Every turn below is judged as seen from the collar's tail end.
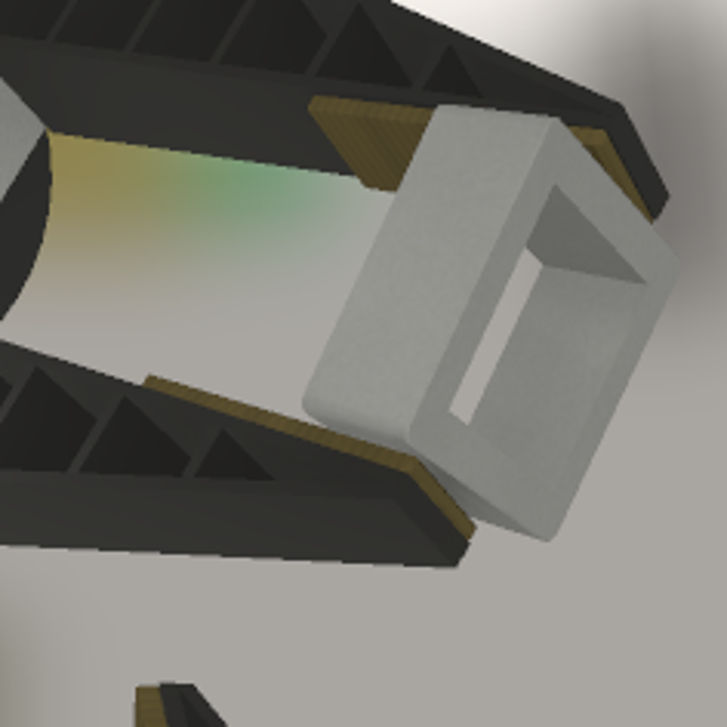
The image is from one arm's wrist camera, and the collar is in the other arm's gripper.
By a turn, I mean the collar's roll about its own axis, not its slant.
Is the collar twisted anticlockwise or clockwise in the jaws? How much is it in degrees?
9 degrees clockwise

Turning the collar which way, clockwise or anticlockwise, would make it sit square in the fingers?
anticlockwise
